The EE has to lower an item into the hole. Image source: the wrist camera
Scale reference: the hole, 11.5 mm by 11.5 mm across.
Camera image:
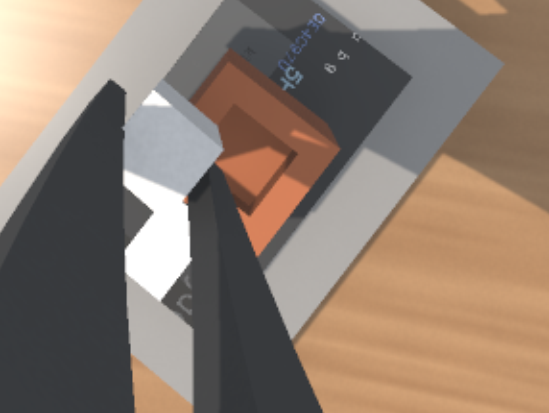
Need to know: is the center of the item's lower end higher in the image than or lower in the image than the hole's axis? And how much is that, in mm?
Higher, 4.3 mm

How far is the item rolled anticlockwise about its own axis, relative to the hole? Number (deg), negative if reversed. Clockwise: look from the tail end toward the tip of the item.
-2

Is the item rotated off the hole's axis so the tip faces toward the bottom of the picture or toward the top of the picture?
Down

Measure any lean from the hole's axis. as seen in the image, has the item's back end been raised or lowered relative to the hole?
it's been raised.

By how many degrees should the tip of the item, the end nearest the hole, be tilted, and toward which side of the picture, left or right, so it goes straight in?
2° to the right
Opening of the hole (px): [241, 159]
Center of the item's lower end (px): [166, 130]
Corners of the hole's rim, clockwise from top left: [234, 103], [298, 153], [249, 217], [186, 165]
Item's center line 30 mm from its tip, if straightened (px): [148, 174]
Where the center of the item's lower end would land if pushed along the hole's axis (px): [167, 128]
